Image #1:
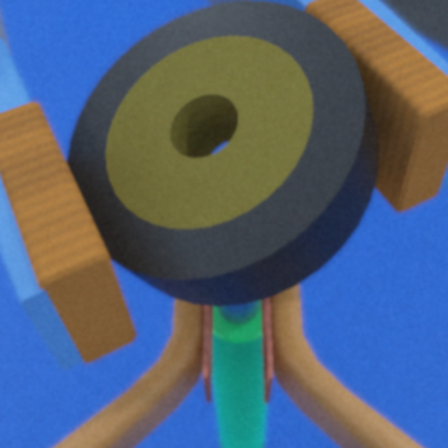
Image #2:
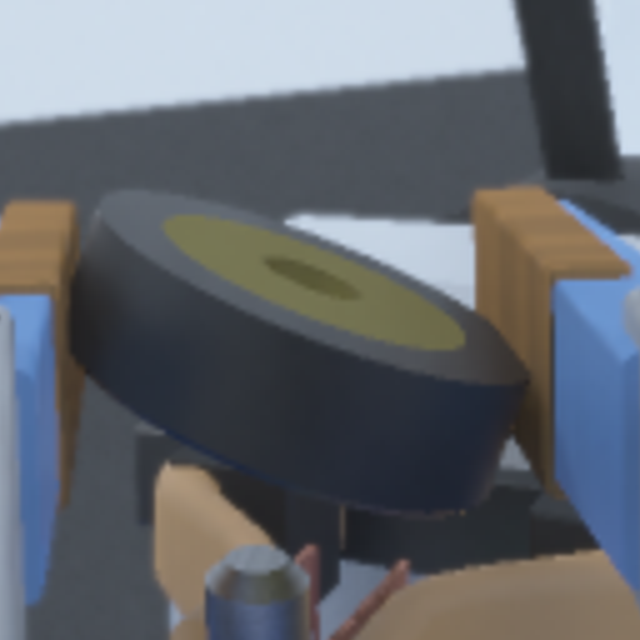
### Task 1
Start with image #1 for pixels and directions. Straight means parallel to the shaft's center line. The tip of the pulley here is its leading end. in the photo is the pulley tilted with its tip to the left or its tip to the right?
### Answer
right

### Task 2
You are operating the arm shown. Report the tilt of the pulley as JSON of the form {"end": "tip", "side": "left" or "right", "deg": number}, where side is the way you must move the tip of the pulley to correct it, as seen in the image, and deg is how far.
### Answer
{"end": "tip", "side": "left", "deg": 19.1}

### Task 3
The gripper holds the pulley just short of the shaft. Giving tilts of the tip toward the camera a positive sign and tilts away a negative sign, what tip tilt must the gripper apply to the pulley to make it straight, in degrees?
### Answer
+9.0°

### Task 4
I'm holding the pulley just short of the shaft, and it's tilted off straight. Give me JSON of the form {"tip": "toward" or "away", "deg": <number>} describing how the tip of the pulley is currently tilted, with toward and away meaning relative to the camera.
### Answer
{"tip": "away", "deg": 9.0}

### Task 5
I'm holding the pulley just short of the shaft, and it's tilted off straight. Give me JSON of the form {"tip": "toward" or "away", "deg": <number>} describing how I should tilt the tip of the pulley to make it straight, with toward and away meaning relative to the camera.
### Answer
{"tip": "toward", "deg": 9.0}

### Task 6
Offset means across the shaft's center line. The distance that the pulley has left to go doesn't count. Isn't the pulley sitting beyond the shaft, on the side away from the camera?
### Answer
No
